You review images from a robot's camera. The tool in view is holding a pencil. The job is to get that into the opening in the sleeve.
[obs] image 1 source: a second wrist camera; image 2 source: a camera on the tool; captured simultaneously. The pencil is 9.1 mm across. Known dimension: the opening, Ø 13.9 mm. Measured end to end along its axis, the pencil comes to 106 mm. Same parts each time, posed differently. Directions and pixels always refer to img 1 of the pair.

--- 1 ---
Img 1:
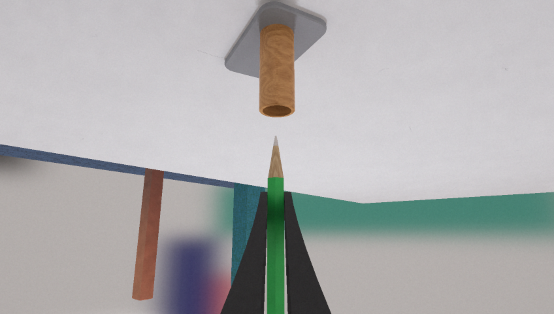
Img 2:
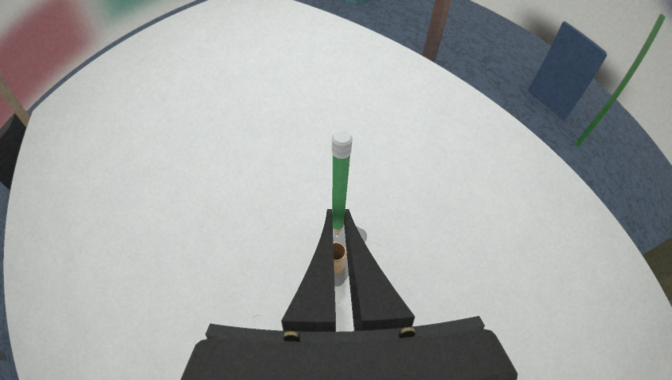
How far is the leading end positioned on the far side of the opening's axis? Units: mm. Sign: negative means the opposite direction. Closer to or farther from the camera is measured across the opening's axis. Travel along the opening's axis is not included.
9

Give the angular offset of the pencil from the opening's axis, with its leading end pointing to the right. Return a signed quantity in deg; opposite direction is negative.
0

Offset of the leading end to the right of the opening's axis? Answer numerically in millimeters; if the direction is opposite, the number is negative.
-1

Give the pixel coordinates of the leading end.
(275, 135)

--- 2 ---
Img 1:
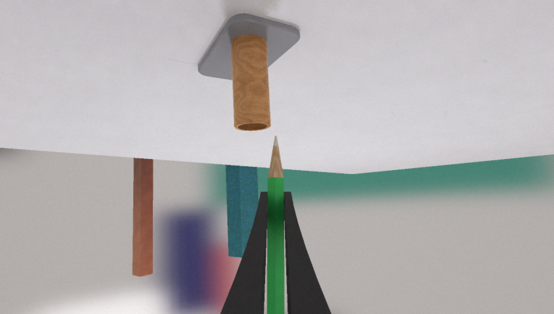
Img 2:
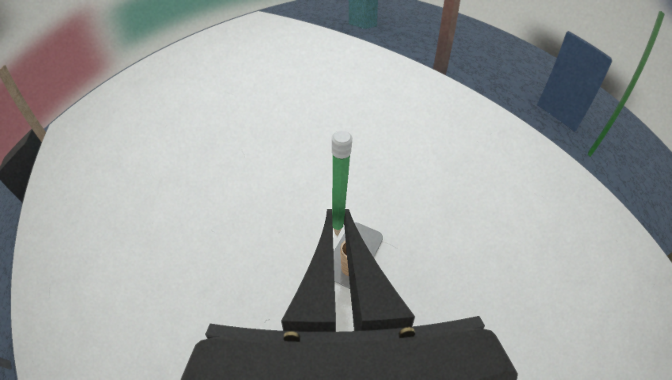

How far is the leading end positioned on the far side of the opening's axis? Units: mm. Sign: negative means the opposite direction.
9

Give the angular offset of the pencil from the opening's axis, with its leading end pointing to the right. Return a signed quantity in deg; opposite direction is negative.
3

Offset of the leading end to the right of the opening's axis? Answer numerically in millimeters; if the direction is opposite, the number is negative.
11

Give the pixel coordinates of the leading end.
(275, 135)

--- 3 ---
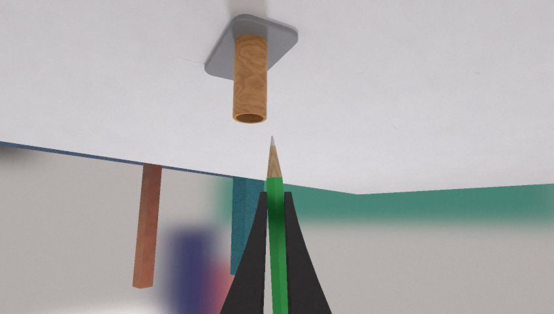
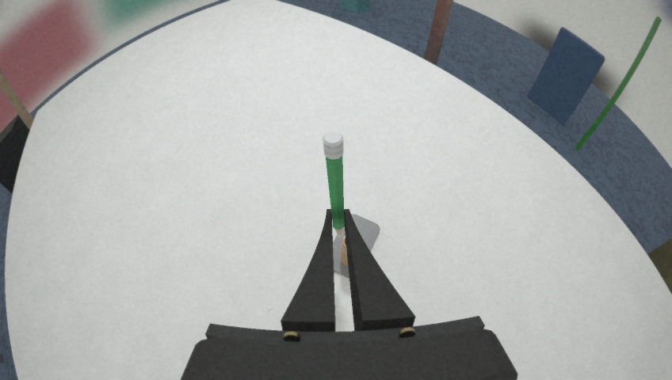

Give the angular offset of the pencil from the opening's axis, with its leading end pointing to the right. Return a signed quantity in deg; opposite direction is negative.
-3

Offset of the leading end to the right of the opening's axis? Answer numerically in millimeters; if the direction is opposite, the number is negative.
11

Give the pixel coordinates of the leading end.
(272, 135)

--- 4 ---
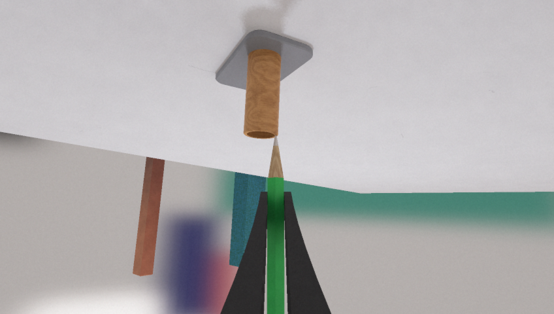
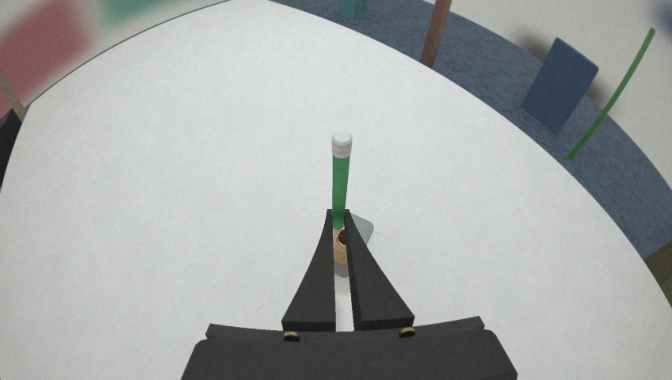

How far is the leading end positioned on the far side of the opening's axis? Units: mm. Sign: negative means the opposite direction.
0

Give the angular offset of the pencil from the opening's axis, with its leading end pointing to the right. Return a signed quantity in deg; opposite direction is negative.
-2

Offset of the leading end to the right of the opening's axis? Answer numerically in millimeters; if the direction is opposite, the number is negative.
8

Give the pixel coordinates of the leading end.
(275, 135)
